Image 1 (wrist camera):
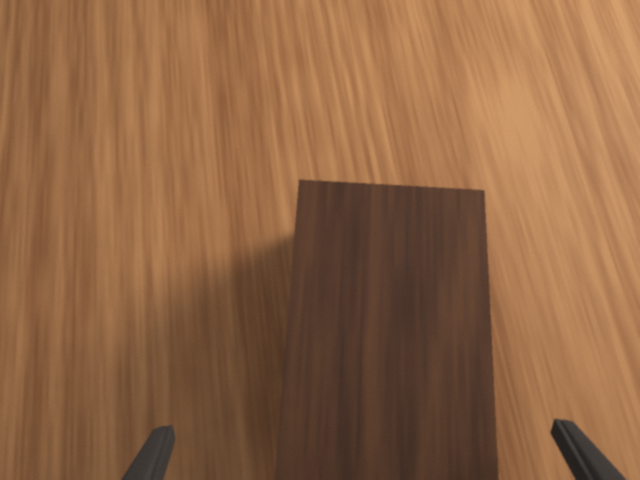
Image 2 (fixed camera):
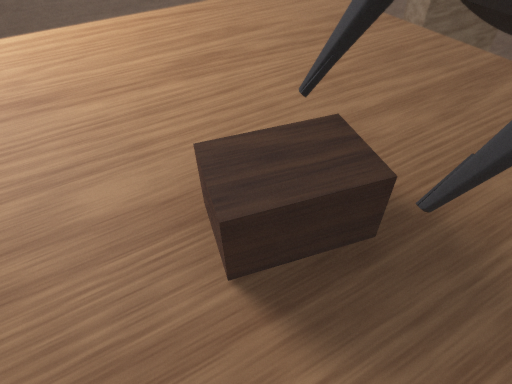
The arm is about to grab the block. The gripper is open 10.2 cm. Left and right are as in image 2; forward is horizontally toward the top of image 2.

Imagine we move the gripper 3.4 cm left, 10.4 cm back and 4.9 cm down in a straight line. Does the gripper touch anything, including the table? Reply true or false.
true
